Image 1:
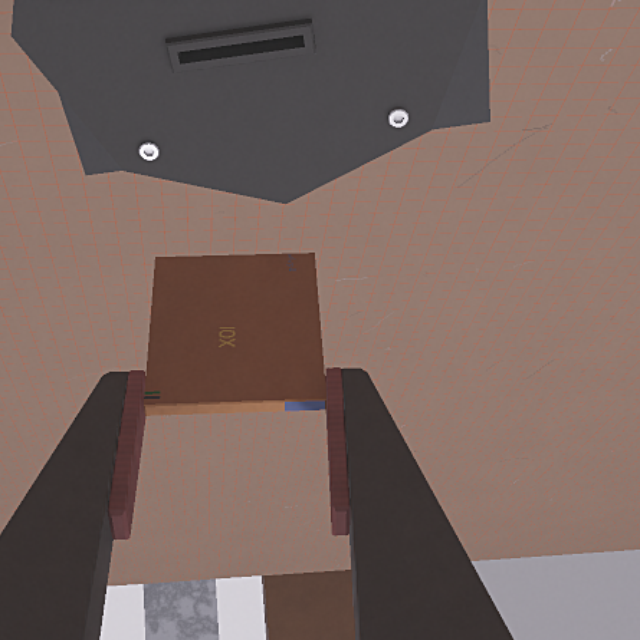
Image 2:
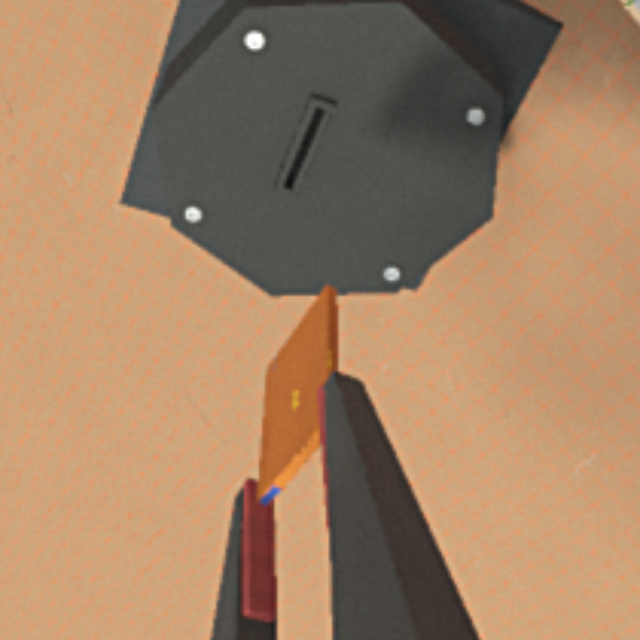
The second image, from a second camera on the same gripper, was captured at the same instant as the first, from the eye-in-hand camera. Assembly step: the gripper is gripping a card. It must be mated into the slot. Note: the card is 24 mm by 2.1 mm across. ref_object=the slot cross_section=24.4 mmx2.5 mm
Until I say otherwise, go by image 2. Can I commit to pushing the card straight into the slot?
Not yet. Roll the card 8° anticlockwise, as seen from its back end. Then slide it straight in.
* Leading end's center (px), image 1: (235,259)
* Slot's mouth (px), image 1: (241,49)
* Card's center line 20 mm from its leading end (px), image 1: (235,347)
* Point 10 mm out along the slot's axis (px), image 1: (240,75)
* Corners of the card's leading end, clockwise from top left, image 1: (155,256), (314,251), (314,263), (156,267)
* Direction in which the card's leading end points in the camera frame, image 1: [-0.06, -0.72, 0.69]
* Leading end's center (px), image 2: (300,329)
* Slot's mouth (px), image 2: (303,149)
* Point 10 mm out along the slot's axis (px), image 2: (303,171)
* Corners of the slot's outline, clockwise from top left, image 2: (316,106), (326,109), (291,190), (282,187)
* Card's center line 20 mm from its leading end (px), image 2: (297,410)
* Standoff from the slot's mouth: 65.4 mm
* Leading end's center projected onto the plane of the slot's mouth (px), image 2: (304,149)
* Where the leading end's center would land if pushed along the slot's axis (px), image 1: (241,49)
